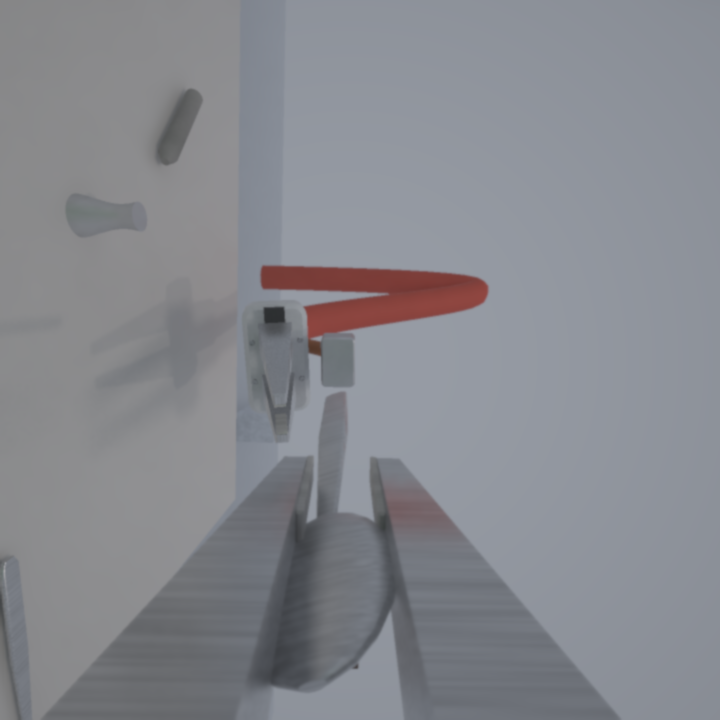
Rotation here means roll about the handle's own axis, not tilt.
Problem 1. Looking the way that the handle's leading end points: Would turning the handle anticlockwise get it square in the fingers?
No
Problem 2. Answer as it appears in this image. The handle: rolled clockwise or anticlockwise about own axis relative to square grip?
Anticlockwise
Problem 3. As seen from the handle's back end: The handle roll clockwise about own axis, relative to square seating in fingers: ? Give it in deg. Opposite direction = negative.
-19
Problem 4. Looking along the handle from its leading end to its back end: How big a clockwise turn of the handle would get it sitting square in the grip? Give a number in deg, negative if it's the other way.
-19
